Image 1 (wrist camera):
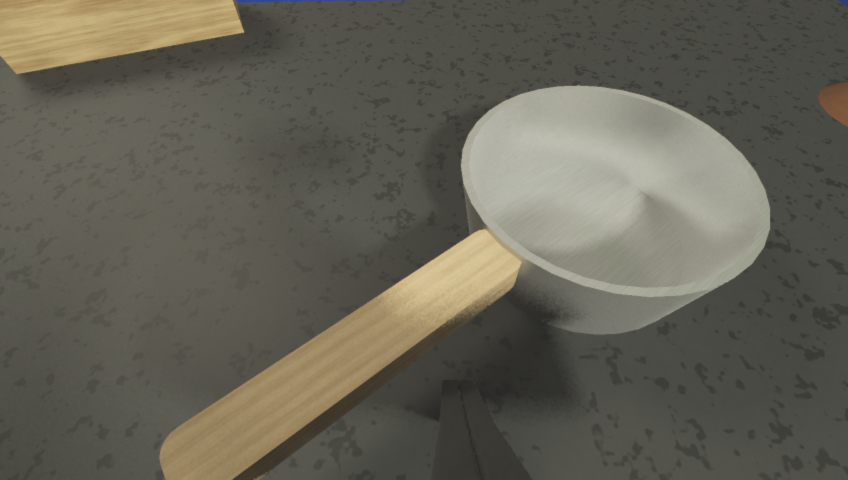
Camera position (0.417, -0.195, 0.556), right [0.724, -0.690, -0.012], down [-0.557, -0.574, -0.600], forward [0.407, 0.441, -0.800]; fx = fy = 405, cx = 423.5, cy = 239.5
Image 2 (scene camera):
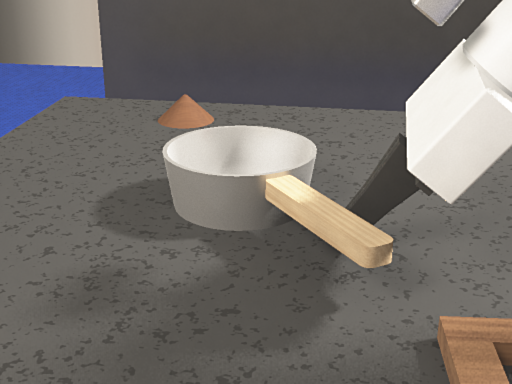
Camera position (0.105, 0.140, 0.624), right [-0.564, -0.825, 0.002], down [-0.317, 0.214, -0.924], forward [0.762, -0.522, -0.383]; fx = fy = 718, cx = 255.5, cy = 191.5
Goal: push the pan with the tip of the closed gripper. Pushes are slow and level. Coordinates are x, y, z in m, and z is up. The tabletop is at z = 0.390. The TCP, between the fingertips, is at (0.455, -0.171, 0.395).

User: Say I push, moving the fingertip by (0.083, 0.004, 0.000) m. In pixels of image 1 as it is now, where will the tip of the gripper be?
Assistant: (573, 268)

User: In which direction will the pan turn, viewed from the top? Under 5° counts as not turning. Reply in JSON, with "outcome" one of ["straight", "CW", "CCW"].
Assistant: {"outcome": "CCW"}
